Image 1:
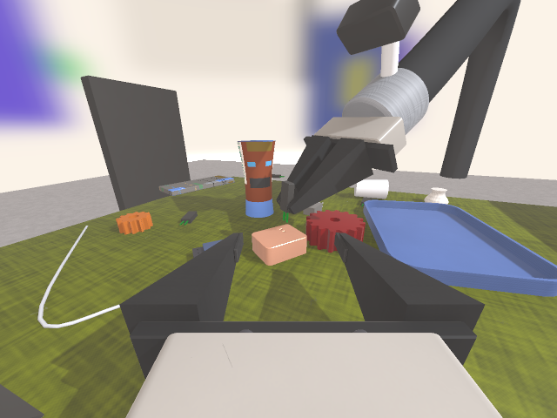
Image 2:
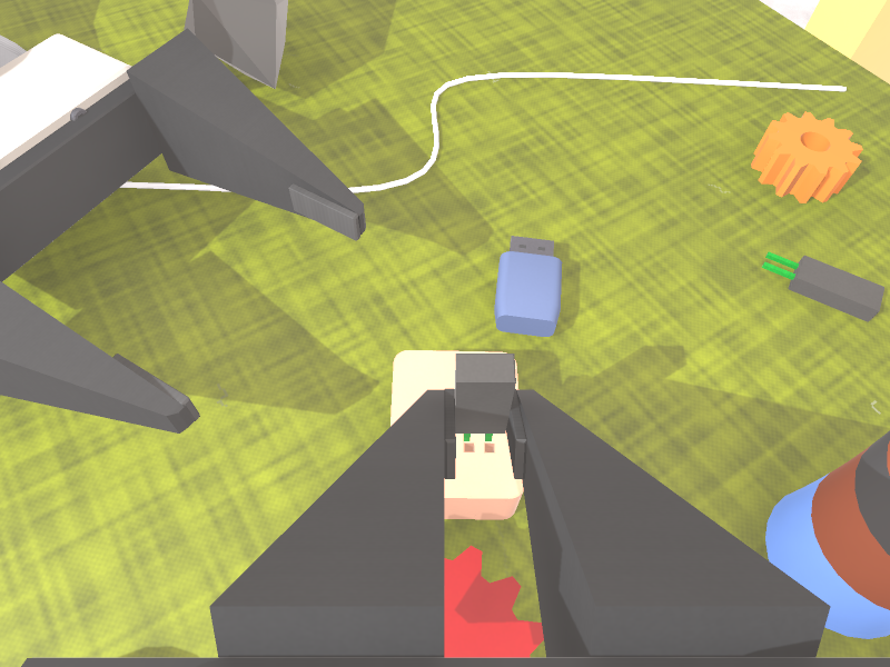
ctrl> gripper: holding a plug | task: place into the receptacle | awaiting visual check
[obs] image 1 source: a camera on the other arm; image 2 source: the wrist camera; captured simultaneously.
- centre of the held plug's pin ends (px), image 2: (477, 438)
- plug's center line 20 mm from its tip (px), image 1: (286, 200)
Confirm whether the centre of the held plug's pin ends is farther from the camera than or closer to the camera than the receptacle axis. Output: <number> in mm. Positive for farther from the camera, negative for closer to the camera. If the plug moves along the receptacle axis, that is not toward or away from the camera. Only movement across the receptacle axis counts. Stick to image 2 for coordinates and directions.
-2.2
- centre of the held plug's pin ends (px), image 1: (285, 221)
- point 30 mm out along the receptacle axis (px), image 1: (282, 199)
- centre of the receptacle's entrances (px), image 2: (479, 447)
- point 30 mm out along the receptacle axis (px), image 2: (492, 389)
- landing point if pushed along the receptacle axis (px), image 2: (474, 454)
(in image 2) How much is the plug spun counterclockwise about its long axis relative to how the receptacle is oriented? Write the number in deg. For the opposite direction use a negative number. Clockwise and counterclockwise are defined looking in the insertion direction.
0
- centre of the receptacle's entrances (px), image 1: (282, 230)
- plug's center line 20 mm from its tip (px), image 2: (481, 403)
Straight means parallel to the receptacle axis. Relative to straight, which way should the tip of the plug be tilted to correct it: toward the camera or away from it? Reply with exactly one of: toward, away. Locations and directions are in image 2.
toward
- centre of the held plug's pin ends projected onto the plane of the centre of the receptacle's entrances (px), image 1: (285, 230)
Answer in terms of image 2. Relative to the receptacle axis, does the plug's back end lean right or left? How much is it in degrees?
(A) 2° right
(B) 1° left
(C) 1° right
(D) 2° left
D
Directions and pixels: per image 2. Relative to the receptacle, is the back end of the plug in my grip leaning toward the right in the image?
No
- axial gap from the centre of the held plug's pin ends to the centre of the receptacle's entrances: 9.4 mm
